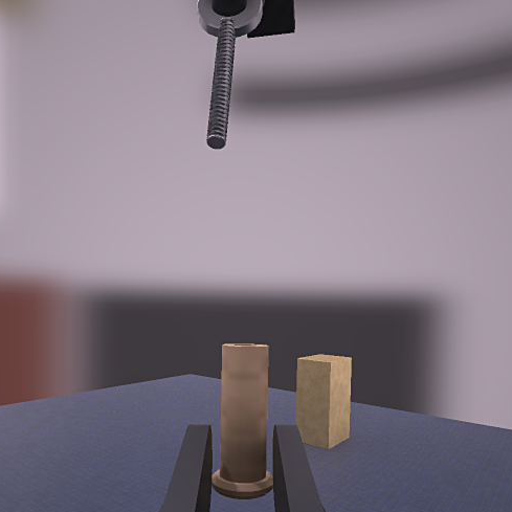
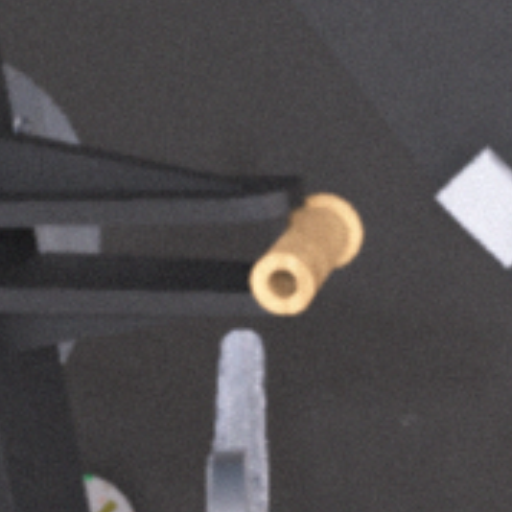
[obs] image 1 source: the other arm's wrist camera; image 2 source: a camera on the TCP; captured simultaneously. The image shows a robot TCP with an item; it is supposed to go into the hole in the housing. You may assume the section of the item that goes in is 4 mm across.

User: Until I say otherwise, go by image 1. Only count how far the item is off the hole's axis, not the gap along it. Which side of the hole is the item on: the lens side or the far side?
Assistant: the far side
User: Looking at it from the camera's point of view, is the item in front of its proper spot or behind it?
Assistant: behind
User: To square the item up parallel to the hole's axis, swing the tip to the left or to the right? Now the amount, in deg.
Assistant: right, 3 degrees
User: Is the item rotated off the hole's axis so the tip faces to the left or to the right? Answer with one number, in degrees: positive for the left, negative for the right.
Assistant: +3
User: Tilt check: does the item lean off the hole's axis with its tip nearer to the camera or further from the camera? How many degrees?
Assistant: nearer, 16 degrees
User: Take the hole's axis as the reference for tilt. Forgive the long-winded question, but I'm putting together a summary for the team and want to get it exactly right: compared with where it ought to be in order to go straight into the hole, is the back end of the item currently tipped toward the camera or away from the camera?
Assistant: Away
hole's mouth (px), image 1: (245, 345)
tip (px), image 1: (216, 143)
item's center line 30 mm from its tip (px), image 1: (227, 28)
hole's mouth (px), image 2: (282, 284)
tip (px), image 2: (241, 347)
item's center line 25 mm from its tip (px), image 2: (239, 480)
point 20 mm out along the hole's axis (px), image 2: (237, 341)
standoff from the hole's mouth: 39.1 mm
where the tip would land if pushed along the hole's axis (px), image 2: (332, 231)
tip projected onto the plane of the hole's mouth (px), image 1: (211, 342)
